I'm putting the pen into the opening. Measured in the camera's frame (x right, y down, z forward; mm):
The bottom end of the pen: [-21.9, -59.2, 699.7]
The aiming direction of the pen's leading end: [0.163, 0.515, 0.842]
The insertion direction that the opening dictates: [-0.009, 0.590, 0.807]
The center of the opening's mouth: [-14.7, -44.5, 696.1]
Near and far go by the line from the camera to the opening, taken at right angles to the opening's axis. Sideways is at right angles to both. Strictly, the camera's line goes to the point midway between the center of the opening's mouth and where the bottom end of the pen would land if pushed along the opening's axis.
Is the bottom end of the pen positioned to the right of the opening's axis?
No

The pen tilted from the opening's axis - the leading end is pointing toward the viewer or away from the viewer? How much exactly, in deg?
Away, 4.4 degrees

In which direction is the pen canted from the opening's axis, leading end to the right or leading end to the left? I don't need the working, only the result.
Right

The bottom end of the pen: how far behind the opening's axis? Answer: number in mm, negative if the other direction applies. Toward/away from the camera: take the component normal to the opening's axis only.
14.2
